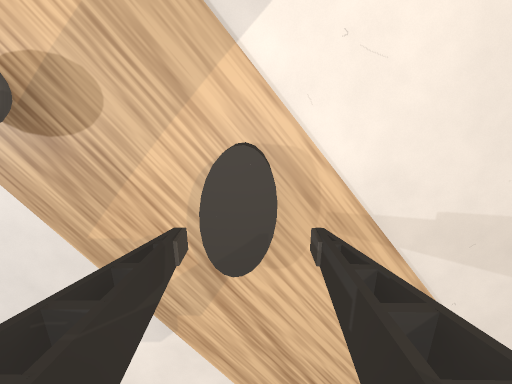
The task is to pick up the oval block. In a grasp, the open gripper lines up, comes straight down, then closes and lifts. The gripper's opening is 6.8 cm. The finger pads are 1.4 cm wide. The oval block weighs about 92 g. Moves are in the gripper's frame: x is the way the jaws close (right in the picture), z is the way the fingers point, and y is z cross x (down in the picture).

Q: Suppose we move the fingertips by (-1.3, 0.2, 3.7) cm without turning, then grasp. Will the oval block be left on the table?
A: Yes

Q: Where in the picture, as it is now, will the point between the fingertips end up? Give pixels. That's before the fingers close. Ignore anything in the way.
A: (232, 216)
